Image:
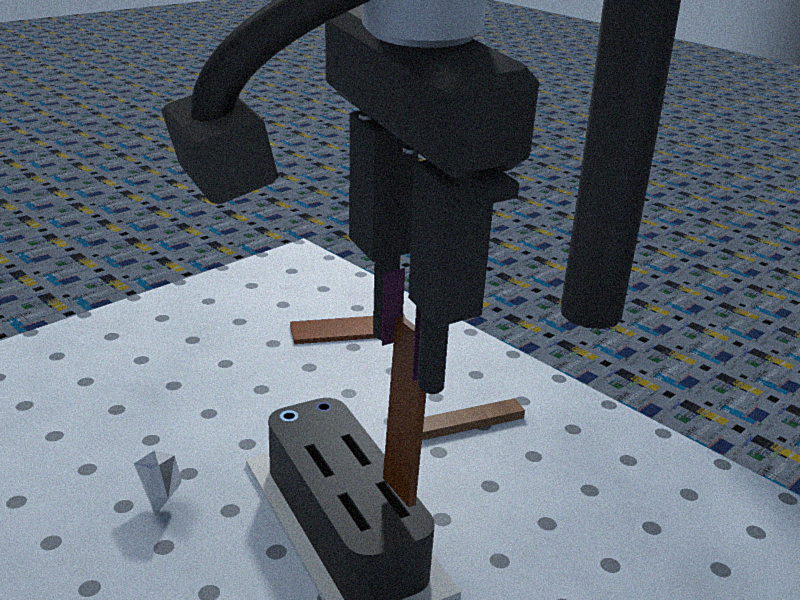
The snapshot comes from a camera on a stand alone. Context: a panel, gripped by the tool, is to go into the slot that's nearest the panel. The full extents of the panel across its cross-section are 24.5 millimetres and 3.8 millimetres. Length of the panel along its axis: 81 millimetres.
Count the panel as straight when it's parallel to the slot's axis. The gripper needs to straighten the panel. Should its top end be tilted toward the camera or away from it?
toward
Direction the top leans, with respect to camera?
Away from the camera.
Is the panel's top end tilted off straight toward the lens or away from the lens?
Away from the lens, 7 degrees.
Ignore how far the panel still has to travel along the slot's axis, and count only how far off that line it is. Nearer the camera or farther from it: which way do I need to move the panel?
Farther from it.
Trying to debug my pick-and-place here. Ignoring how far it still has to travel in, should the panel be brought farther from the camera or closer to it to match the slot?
Farther
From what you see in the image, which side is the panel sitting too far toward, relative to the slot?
The right
